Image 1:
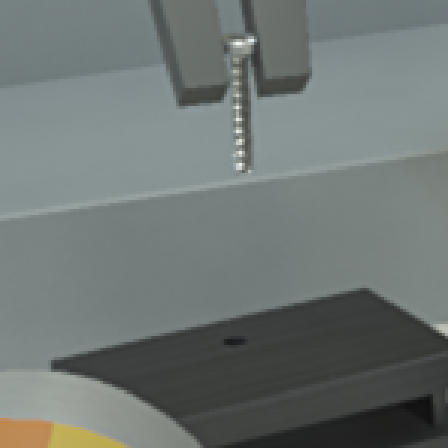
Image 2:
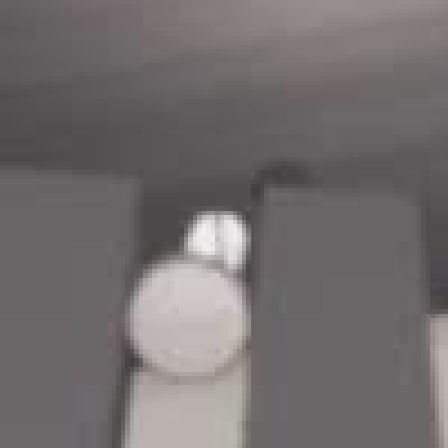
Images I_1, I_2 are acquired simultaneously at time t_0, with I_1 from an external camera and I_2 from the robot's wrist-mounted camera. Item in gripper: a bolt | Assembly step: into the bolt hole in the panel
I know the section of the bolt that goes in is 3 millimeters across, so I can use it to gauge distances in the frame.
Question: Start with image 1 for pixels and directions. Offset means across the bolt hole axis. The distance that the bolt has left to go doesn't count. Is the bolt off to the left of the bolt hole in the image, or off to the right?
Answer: It's off to the right.
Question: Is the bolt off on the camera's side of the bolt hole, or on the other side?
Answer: the camera's side
